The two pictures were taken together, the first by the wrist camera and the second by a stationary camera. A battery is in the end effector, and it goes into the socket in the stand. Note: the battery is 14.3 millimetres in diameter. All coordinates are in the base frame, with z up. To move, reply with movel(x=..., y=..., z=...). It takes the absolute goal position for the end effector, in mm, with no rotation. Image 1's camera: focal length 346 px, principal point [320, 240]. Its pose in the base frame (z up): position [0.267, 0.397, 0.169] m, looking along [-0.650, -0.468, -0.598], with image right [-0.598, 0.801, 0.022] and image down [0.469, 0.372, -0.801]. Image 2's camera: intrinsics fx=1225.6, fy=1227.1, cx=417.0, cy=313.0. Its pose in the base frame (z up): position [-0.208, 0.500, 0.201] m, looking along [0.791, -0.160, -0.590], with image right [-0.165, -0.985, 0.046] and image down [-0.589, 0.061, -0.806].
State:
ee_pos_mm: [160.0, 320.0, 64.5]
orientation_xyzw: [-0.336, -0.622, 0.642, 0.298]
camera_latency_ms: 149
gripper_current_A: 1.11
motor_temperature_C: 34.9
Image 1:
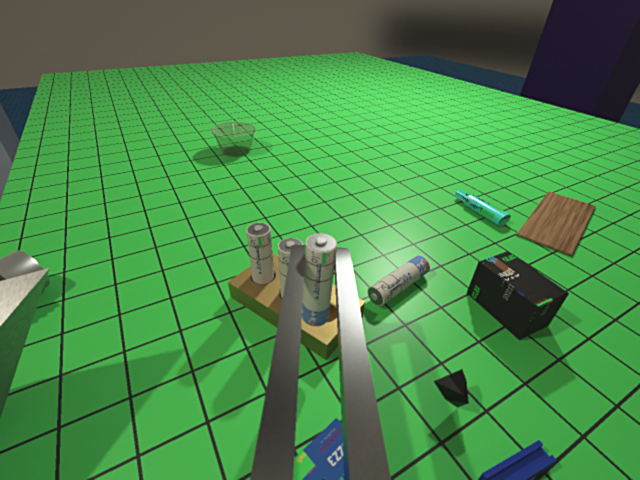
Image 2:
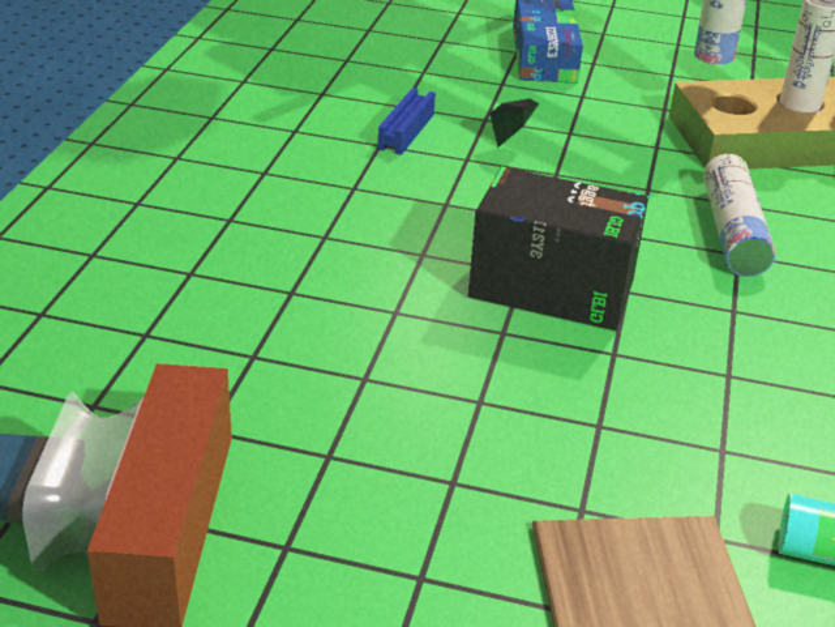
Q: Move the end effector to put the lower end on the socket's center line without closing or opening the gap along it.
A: movel(x=145.7, y=316.1, z=64.5)

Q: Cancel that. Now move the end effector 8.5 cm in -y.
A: movel(x=160.0, y=235.0, z=64.5)
